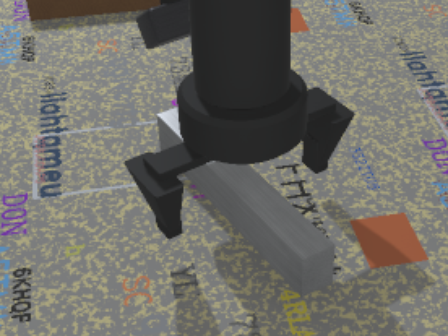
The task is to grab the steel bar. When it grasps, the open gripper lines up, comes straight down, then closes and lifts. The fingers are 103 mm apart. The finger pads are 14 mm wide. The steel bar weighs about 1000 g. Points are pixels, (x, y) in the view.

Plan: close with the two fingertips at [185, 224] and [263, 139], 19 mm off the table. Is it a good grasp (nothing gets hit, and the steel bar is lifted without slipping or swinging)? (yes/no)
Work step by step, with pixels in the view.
Way in: clear.
The fingers overlap it by 13 mm from their tips.
Width at the pads: 35 mm
Once gripped, the pads press on it about 25° from head-on.
Weight: about 1000 g
Center of mass: [237, 191], 12 mm horizontally from the middle of where it's gripped
That's more twist than the pads can resist.
Answer: no
